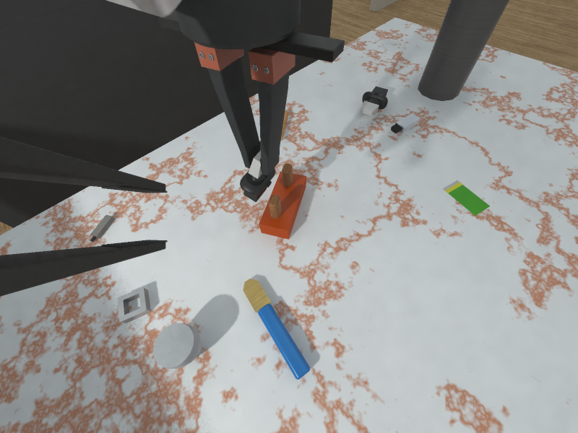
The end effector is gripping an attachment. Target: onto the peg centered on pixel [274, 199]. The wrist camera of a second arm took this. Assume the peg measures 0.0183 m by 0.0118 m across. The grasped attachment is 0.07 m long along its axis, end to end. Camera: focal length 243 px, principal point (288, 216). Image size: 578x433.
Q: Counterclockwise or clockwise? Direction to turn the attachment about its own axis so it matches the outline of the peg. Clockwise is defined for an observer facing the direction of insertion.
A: counterclockwise

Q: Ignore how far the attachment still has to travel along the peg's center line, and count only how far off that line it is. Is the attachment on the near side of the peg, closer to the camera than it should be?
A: No

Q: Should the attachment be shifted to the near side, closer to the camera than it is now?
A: Yes

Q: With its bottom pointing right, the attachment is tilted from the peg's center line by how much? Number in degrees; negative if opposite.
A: -14.7

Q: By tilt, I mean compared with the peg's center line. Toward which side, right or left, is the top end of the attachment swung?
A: right

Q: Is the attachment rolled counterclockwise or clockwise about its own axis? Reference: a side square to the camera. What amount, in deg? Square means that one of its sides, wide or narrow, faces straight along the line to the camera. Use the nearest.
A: clockwise, 22.7°

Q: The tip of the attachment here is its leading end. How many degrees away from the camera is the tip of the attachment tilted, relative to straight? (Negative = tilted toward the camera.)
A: 8.7°

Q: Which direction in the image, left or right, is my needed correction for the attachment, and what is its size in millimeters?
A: Right, 20.3 mm

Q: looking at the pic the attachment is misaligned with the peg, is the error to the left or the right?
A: to the left
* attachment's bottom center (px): (255, 191)
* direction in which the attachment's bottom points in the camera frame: [-0.23, 0.44, 0.87]
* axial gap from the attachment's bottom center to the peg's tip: 3.3 mm
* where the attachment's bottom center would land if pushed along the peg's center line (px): (255, 193)
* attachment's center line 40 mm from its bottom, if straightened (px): (249, 168)
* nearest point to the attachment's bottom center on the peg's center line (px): (273, 198)
